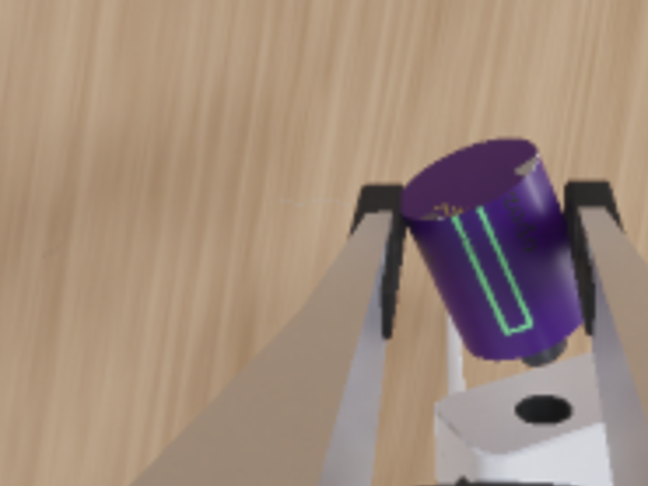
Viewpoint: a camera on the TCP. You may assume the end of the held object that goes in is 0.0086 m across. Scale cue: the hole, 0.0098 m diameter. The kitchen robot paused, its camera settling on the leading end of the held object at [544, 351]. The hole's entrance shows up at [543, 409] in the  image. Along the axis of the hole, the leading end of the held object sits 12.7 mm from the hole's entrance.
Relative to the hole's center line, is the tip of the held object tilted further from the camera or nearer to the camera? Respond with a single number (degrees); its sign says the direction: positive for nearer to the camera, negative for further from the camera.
-7

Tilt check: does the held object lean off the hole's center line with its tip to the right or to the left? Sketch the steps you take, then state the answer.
Tip at [544, 351]
30 mm back along its center line: [480, 206]
If it were straight, that would be at [543, 186]
The difference has a component of 63.5 px to the left
At about 6.22 px/mm, that's 63.5 / 6.22 = 10.2 mm
Its tail end leans asin(10.2 / 30) = 20° that way, so its tip points to the right
So: Right

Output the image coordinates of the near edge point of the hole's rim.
[543, 424]

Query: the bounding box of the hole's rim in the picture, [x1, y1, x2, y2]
[516, 395, 571, 424]

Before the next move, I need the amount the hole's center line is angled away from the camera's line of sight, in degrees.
59°

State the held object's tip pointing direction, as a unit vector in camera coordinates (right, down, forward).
[0.37, 0.83, 0.43]

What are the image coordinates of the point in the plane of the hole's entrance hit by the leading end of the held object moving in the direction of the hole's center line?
[544, 416]
